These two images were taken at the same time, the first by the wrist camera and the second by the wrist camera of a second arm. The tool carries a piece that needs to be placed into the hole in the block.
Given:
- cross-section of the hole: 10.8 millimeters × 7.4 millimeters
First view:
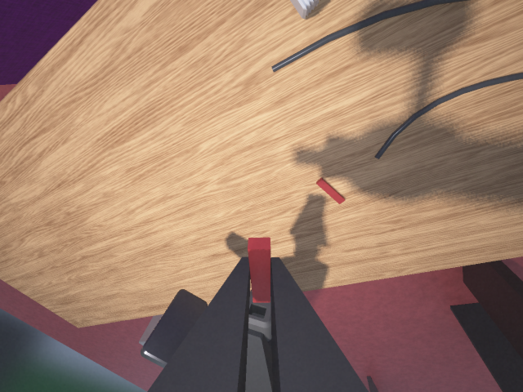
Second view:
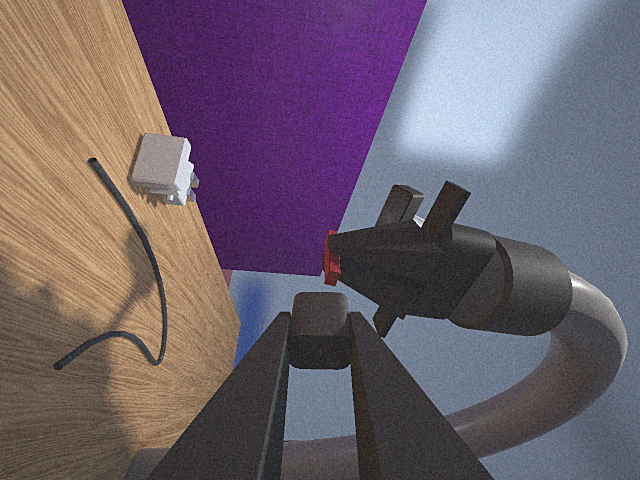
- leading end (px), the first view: x=261, y=296
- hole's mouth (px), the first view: x=257, y=310
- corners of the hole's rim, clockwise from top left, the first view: x=251, y=302, x=266, y=307, x=263, y=318, x=247, y=313
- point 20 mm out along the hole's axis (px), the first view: x=256, y=295
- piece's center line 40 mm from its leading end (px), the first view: x=259, y=252
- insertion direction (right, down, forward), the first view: [0.02, 0.80, 0.60]
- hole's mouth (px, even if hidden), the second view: x=329, y=304
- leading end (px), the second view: x=332, y=278
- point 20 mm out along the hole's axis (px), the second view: x=329, y=276
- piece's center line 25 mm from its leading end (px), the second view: x=331, y=253
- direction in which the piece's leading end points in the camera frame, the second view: [-0.02, 0.51, -0.86]
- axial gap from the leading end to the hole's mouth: 23 mm
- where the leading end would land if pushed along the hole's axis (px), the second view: x=333, y=310
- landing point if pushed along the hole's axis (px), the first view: x=262, y=314
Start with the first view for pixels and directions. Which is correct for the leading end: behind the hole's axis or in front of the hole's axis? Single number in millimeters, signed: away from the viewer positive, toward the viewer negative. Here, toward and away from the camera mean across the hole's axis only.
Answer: -3
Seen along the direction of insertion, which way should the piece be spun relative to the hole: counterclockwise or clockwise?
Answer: It should be spun clockwise.
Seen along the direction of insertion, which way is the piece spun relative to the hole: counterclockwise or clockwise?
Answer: It's spun counterclockwise.
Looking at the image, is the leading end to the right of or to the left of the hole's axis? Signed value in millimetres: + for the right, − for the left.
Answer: +3
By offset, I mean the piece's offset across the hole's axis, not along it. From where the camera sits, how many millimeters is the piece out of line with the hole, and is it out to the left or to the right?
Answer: 3 mm, to the right
